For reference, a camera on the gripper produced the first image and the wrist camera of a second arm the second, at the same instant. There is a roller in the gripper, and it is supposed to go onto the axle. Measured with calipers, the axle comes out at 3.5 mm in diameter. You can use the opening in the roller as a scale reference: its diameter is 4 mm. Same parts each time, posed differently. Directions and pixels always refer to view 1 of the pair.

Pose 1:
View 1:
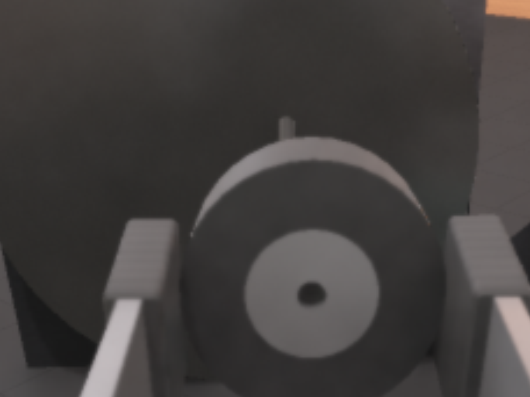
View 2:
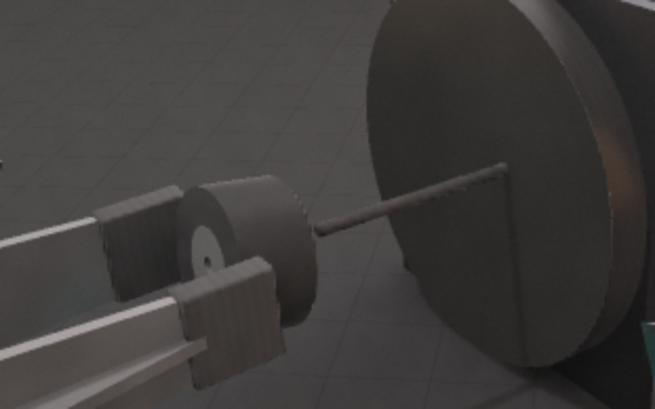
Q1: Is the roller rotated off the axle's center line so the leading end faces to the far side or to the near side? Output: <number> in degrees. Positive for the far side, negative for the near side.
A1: 8

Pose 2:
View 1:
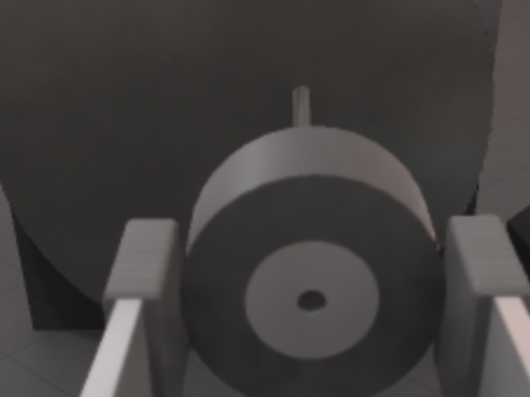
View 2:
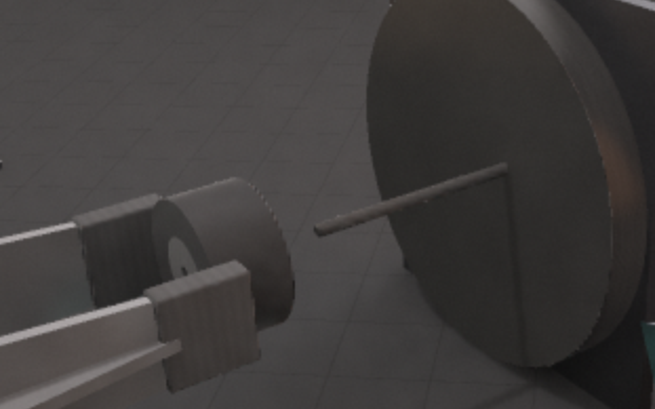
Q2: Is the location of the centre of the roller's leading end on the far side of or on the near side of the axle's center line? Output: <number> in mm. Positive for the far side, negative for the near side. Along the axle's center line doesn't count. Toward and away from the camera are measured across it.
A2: 0.0
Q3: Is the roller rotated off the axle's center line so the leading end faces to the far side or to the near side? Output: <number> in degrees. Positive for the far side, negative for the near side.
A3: 0

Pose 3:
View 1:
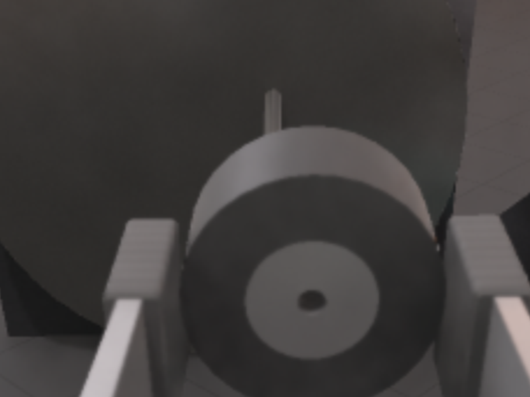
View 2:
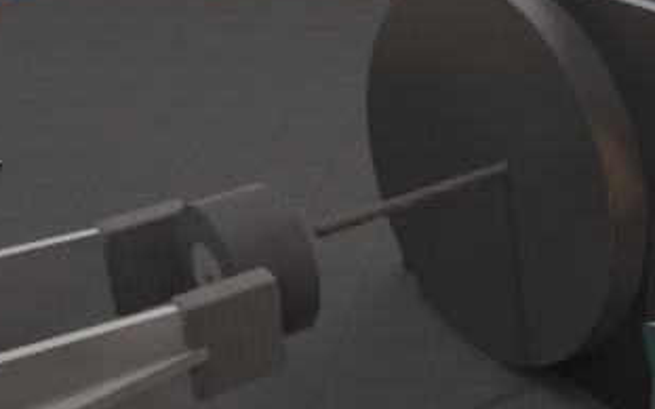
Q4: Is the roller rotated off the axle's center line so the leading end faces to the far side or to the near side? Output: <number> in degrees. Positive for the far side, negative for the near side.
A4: 0

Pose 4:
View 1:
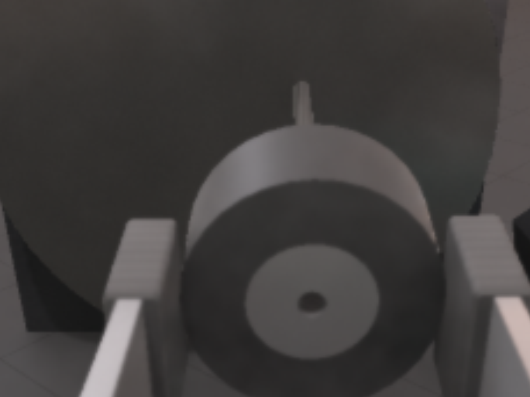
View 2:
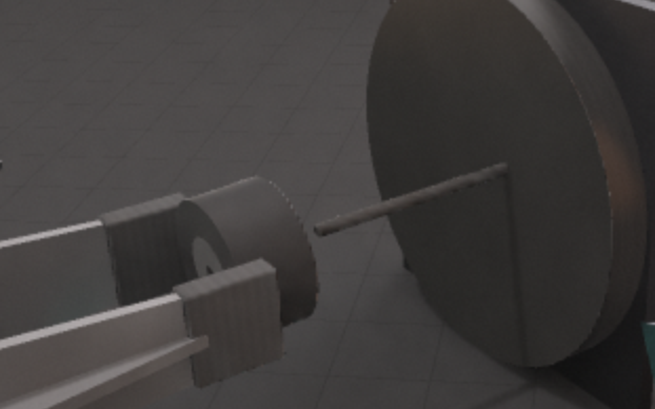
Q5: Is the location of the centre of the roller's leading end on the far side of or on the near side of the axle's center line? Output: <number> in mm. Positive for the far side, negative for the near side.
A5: 1.3
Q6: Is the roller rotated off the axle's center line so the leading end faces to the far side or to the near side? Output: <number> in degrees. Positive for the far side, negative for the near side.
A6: -2

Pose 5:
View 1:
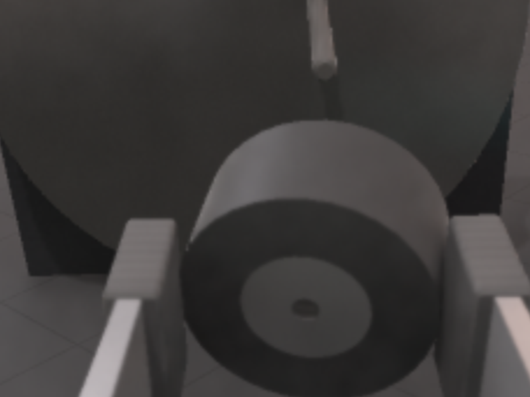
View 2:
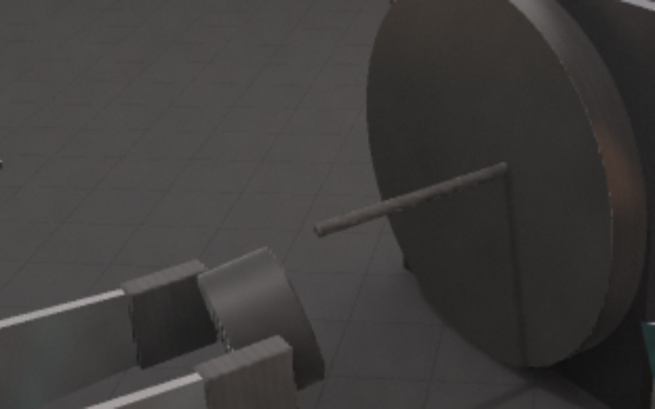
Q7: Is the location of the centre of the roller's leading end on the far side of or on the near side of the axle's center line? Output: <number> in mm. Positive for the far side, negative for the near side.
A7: 20.5
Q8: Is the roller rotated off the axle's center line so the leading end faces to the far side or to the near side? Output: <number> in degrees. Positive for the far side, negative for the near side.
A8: -11
